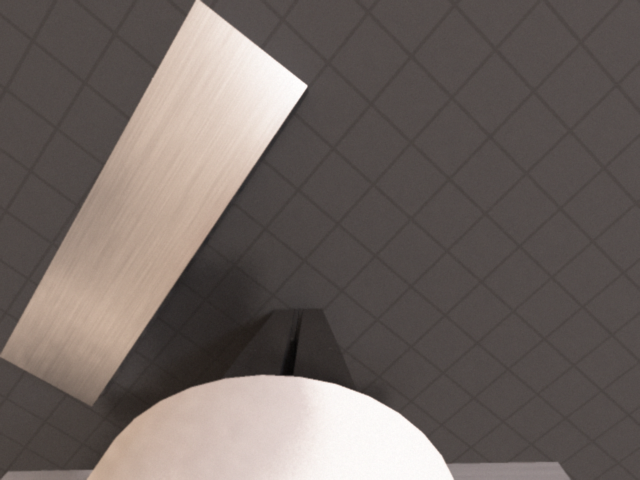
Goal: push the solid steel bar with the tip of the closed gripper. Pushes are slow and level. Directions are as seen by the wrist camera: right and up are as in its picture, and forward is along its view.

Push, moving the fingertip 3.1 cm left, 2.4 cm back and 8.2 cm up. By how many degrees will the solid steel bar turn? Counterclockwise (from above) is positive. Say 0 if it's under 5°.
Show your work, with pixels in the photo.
The push goes from (300, 327) to (191, 74).
In the photo, it goes mostly up.
The center of mass is at (145, 231).
The push's line passes right of the center of mass.
Pushing up, right of the center of mass, turns it counterclockwise.
Answer: 28
